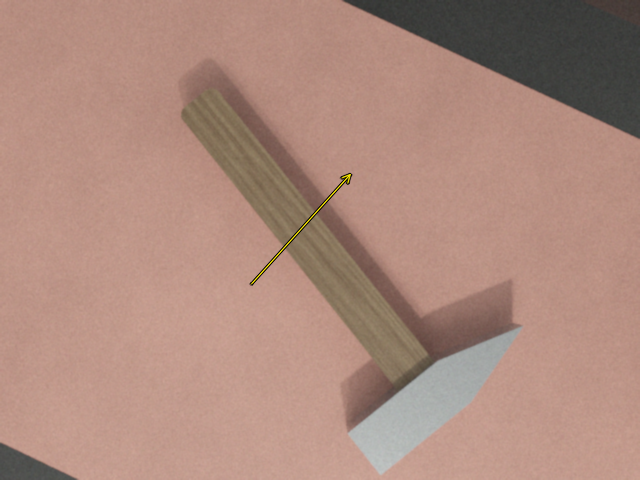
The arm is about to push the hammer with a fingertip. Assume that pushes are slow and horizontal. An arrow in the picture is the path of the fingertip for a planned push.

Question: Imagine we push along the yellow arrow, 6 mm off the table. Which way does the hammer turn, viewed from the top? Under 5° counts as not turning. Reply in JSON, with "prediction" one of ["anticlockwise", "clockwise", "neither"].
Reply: {"prediction": "clockwise"}
